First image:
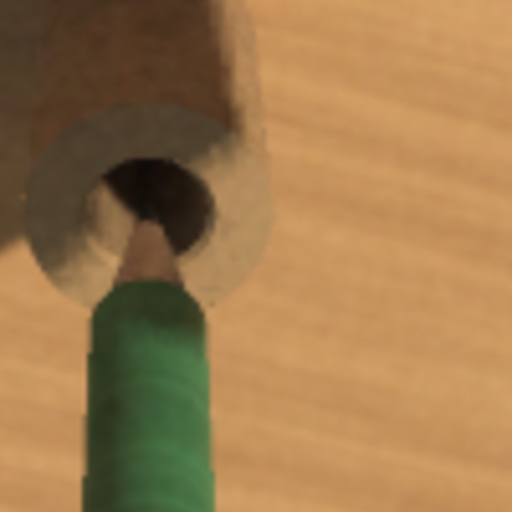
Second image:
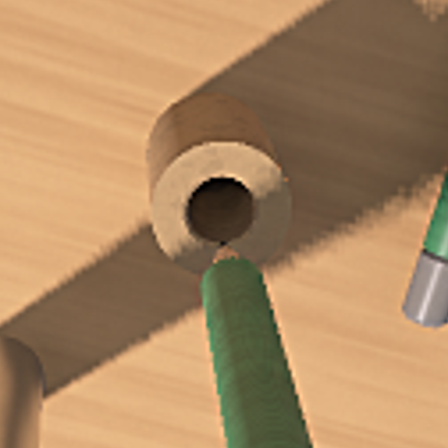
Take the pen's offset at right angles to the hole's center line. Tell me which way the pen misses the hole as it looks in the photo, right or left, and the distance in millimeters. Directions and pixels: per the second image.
Left, 1 millimeter

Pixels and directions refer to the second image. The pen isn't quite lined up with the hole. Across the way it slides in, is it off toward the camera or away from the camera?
away
